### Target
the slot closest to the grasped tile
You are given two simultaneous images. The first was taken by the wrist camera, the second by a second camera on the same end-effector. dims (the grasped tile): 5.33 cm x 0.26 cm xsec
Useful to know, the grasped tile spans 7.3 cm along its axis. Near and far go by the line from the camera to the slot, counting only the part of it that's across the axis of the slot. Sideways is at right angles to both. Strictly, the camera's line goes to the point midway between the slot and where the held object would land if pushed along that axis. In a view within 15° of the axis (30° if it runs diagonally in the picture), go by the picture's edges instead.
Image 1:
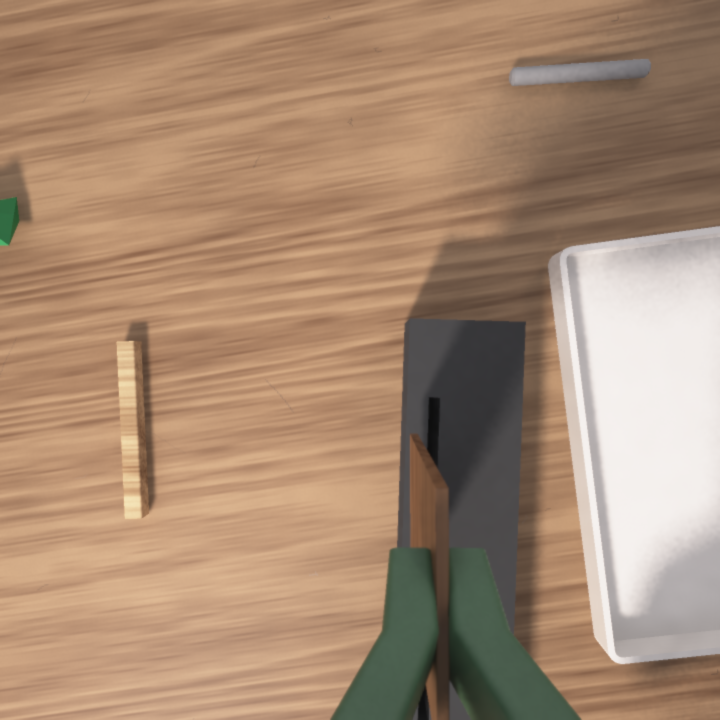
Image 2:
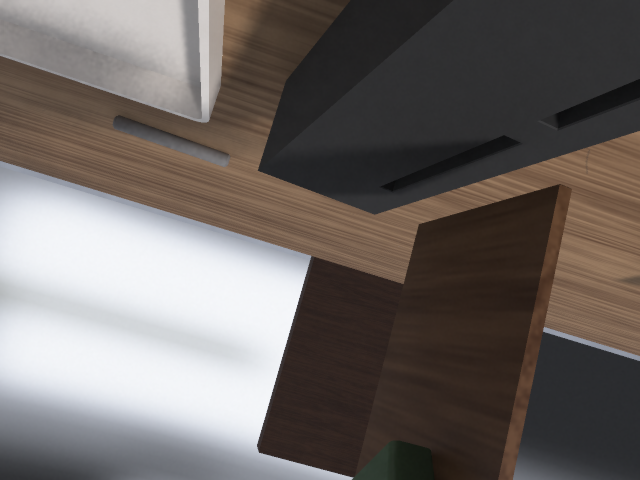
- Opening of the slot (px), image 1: (431,474)
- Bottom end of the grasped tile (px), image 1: (414,511)
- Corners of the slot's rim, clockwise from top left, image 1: (429,397), (440,398), (434,550), (423,549)
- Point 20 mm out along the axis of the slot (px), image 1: (439,488)
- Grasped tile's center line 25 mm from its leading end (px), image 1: (420,537)
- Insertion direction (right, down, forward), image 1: [0.04, -0.02, 1.00]
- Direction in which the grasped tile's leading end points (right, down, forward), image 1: [0.04, -0.02, 1.00]
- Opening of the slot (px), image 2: (437,169)
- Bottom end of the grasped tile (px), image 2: (480,209)
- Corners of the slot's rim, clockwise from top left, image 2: (380,187), (504,135), (521,143), (392,192)
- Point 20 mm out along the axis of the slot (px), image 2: (417,250)
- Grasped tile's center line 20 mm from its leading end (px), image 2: (459,298)
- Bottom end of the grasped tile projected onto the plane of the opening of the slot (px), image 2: (489,170)
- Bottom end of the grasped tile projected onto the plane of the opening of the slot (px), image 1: (411,503)
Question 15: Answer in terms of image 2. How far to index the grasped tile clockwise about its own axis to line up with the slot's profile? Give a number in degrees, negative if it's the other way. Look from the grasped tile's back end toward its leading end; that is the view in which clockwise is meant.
2
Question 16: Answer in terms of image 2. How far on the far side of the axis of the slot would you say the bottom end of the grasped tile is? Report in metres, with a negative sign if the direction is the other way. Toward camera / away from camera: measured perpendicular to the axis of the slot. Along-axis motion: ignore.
-0.0063
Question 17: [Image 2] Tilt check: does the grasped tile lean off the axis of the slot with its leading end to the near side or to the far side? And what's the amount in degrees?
0°
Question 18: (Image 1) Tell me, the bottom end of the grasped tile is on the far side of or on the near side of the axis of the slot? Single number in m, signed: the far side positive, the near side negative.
0.0076
